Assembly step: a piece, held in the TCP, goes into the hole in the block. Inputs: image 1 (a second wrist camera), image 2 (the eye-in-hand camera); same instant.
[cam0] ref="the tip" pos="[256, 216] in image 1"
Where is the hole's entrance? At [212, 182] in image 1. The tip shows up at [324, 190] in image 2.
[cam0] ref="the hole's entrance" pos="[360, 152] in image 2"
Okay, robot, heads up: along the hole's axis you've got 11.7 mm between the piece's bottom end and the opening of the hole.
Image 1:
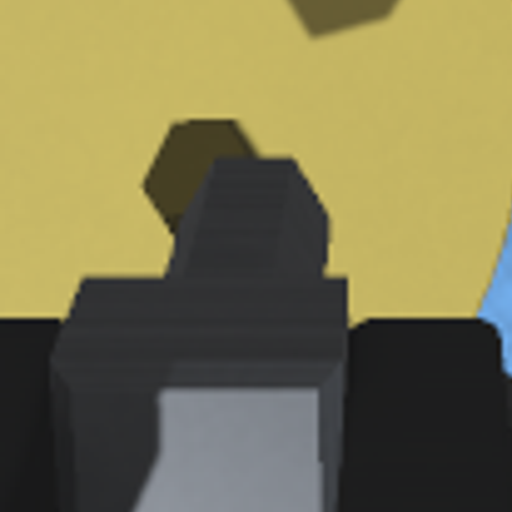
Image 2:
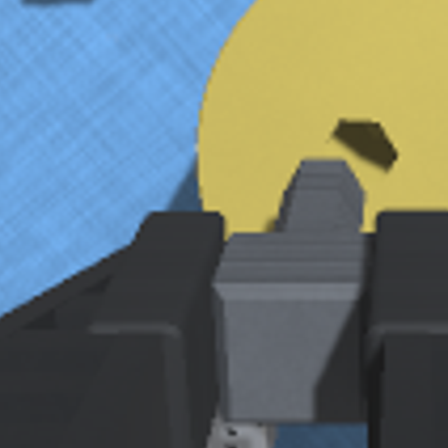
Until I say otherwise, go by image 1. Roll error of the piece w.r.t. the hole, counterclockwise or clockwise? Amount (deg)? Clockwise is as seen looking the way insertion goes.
0.0°
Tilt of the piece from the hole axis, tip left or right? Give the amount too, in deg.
right, 13.7°
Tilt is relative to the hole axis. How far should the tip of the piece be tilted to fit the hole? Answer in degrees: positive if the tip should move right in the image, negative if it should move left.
-13.7°
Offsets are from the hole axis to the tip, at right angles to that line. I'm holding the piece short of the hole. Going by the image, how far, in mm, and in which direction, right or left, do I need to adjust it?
0.8 mm, left
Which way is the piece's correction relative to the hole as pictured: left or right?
Left
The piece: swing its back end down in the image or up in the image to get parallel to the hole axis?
up
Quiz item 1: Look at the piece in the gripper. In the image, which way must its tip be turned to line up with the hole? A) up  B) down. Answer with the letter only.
B
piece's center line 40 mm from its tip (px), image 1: [204, 477]
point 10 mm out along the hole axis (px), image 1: [239, 204]
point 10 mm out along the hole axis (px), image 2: [335, 189]
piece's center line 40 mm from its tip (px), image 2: [296, 345]
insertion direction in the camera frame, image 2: [0.24, -0.51, 0.82]
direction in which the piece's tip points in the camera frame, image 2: [0.00, -0.40, 0.91]
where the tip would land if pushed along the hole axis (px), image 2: [354, 147]
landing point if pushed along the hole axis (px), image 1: [224, 189]
